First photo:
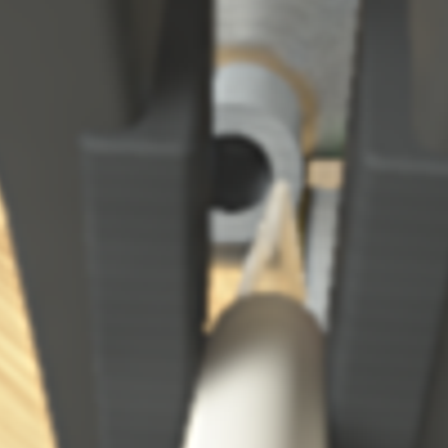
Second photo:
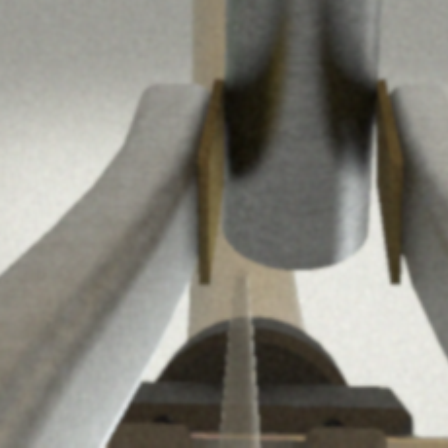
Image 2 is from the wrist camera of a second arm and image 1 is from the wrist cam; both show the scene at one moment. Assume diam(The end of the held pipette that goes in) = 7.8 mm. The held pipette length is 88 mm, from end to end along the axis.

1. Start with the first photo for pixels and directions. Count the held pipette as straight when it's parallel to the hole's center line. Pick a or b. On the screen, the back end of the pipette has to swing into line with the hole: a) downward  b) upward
b
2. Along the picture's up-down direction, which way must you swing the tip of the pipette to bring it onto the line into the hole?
Downward
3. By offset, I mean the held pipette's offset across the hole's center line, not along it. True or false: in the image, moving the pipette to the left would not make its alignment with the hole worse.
True
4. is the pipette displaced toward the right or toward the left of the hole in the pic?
toward the right
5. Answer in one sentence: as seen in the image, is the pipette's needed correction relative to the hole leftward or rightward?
Its needed correction is leftward.
